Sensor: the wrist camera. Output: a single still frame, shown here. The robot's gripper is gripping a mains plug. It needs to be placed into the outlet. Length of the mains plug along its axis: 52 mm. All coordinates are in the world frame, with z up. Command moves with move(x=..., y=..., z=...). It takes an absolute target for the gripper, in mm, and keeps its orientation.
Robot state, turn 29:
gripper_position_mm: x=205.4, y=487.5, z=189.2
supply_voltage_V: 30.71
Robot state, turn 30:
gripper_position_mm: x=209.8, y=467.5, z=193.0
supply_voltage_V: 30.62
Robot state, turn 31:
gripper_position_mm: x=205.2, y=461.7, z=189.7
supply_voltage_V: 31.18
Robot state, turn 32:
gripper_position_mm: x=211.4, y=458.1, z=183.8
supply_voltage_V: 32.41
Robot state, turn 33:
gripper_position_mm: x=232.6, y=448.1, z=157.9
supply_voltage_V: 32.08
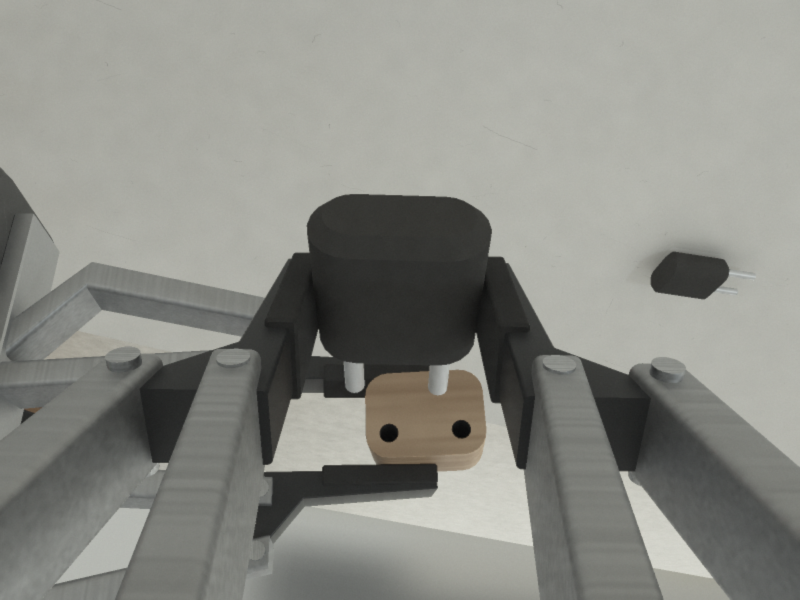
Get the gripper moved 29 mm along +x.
move(x=261.6, y=448.1, z=157.9)
